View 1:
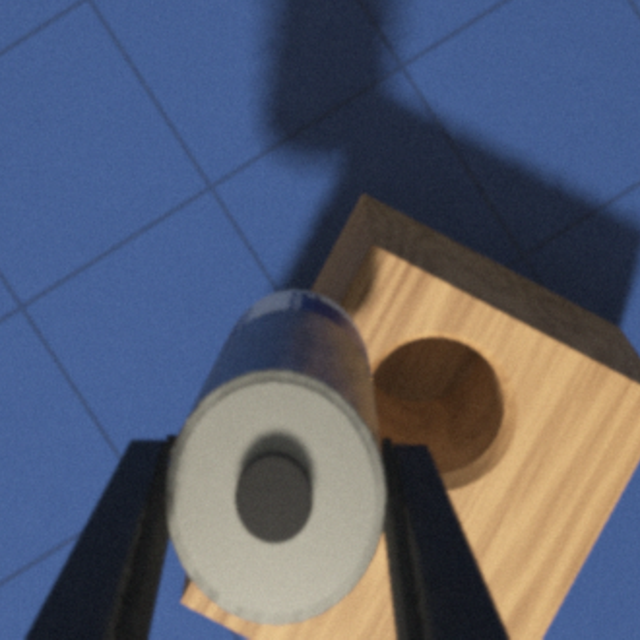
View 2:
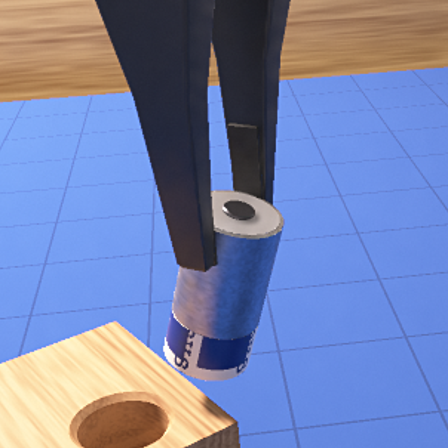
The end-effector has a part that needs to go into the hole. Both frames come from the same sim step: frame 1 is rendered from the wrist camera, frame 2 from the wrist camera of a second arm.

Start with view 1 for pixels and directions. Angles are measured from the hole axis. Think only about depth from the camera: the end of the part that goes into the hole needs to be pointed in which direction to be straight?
Toward the camera

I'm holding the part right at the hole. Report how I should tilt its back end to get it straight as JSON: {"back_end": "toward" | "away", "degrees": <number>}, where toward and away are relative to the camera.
{"back_end": "away", "degrees": 16.5}

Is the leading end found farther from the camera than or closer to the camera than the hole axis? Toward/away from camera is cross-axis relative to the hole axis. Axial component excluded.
Closer

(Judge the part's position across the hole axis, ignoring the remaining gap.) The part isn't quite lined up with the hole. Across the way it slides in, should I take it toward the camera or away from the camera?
away

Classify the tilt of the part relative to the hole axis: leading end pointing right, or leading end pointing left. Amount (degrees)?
Right, 0.1°

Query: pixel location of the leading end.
(295, 370)

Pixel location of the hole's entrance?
(436, 411)

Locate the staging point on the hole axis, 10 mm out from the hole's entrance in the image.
(445, 448)

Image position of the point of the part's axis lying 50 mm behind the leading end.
(274, 494)

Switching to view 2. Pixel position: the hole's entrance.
(122, 421)

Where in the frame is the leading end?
(206, 353)

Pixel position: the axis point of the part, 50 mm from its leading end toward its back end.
(238, 212)

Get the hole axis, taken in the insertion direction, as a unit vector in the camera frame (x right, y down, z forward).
[0.04, 0.90, 0.44]

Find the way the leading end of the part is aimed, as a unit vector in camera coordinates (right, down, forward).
[-0.23, 0.84, 0.50]

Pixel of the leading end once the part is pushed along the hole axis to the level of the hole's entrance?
(210, 383)

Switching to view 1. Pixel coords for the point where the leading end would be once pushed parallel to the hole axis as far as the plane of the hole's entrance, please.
(296, 336)

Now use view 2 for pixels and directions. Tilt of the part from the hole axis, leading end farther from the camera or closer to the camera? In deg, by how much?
Farther, 8.3°

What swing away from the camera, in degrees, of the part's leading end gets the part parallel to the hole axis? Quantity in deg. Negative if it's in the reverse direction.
-8.3
